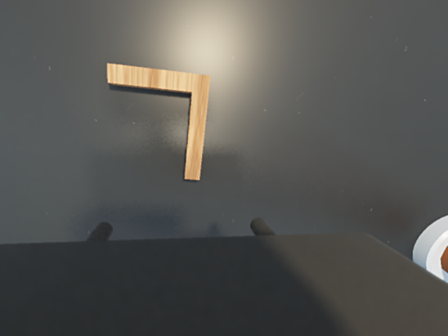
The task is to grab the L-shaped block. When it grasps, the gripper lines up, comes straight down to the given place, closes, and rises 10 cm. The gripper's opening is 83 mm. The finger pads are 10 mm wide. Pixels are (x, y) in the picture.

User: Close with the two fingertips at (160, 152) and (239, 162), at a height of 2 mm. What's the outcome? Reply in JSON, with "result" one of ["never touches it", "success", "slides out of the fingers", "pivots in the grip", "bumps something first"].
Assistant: {"result": "success"}
